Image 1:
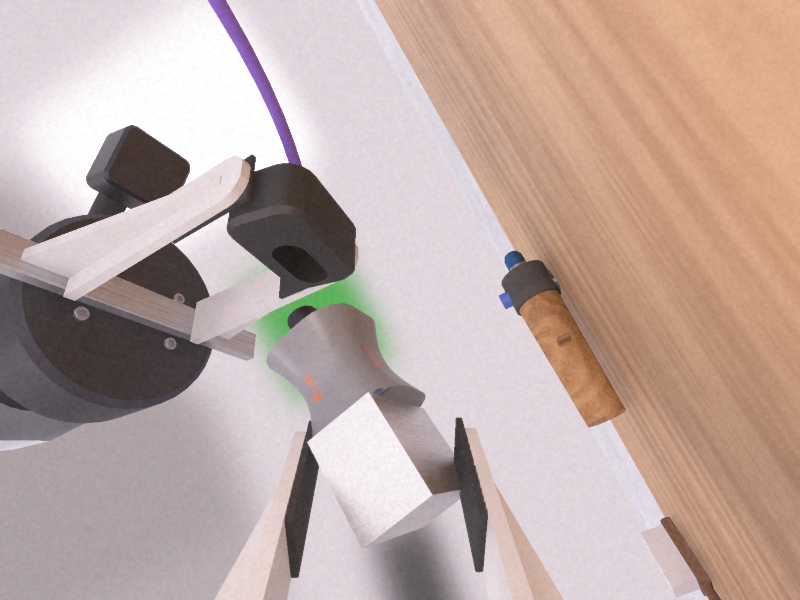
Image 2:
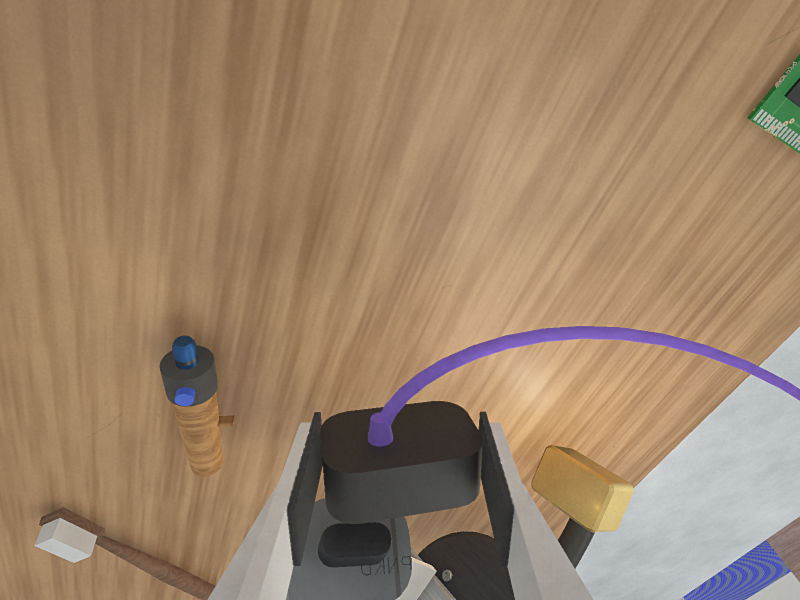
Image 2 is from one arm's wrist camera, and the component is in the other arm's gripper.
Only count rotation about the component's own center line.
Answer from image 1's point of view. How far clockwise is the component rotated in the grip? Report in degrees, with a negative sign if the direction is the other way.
-28

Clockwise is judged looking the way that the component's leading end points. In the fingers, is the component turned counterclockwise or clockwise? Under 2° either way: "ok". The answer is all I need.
Counterclockwise

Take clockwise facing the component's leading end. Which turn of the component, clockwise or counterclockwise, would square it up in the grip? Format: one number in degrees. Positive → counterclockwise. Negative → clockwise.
28

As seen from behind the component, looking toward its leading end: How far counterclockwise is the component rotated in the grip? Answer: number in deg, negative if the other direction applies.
28
